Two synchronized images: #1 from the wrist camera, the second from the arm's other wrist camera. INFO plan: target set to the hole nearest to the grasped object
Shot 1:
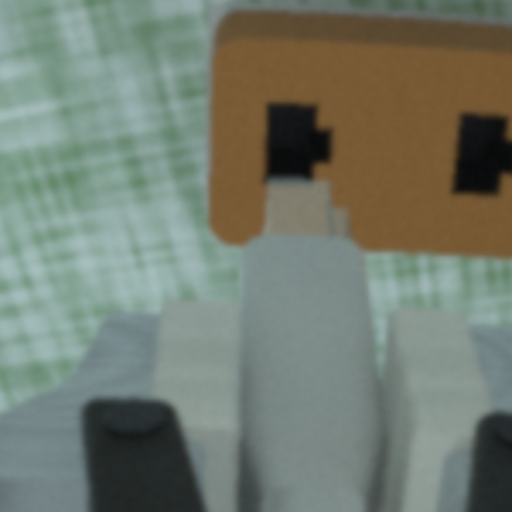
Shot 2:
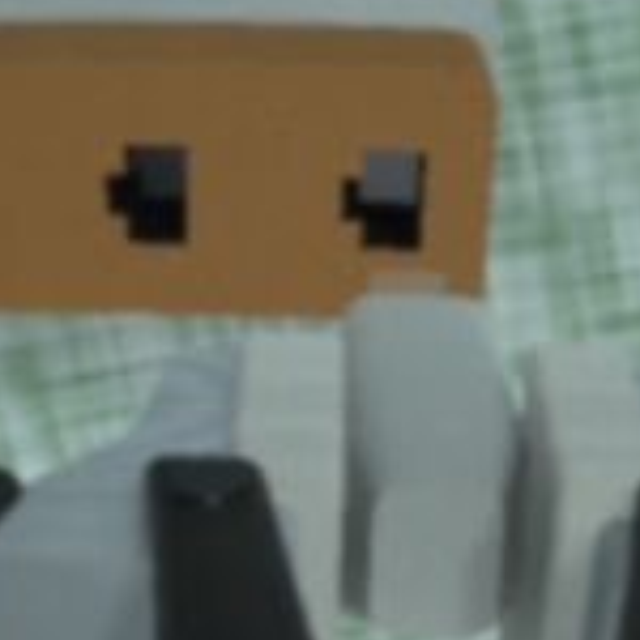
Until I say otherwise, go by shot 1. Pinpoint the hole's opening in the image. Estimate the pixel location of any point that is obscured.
x=290, y=144

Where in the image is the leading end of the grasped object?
x=295, y=223

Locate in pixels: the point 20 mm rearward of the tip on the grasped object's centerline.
x=300, y=328

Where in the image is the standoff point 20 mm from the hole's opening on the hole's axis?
x=296, y=199

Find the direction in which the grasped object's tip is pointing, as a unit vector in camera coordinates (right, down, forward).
[0.03, -0.70, 0.72]

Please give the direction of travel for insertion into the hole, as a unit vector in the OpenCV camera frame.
[0.03, -0.58, 0.81]

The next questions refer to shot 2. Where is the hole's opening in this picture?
x=392, y=200

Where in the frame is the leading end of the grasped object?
x=405, y=330

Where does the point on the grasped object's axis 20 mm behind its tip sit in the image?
x=415, y=406

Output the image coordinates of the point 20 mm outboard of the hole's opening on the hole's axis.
x=397, y=275

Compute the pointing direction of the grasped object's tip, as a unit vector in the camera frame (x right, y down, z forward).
[0.02, -0.46, 0.89]

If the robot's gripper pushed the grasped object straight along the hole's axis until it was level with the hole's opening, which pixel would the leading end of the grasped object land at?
x=396, y=210

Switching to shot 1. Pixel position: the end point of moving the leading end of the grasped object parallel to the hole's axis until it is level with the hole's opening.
x=287, y=137

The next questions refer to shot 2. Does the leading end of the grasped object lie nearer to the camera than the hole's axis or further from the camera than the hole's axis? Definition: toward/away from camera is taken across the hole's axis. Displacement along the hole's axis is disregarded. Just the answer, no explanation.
Further

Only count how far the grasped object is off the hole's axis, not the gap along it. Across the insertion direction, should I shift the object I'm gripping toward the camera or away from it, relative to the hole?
I should shift it toward the camera.

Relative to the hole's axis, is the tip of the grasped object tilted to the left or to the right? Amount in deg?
Left, 1°

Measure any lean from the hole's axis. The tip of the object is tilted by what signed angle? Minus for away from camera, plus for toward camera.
-8°

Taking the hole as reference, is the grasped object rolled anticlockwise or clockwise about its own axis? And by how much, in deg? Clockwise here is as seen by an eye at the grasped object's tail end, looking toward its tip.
0°

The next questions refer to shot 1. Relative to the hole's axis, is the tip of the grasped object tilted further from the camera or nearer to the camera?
Nearer

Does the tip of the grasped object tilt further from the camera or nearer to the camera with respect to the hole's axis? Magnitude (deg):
Nearer, 8°

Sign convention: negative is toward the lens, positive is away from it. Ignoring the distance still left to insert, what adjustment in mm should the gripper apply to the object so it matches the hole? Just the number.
1.1
